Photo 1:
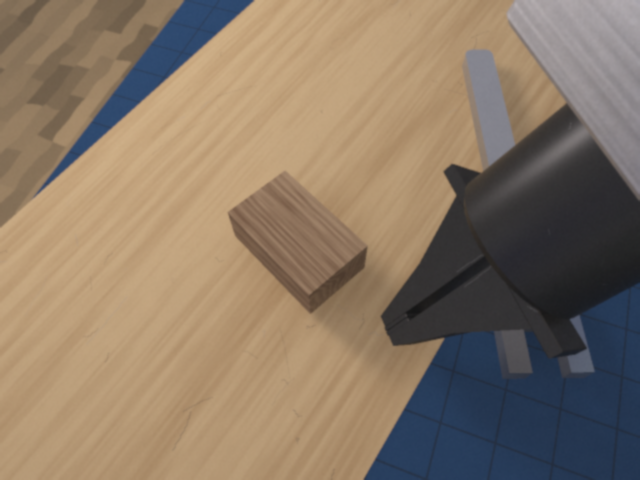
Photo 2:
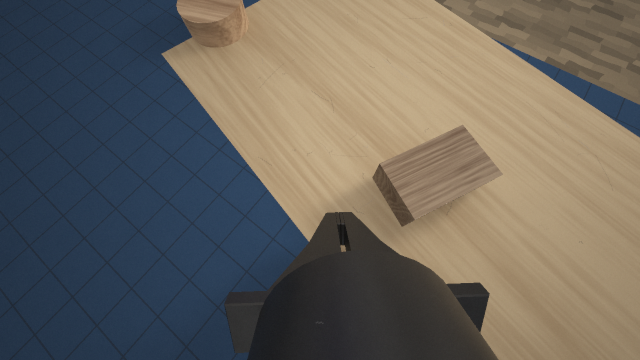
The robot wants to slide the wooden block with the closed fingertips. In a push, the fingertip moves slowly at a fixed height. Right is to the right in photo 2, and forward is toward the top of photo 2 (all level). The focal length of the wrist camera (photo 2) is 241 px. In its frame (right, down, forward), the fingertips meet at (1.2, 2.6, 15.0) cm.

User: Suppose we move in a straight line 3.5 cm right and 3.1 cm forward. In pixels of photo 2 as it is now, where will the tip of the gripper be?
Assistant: (390, 174)

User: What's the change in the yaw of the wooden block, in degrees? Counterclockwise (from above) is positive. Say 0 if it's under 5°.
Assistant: -11

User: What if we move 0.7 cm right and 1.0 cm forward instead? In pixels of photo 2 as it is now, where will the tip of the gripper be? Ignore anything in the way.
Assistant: (349, 206)

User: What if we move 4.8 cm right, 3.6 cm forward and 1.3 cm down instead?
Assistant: (403, 174)
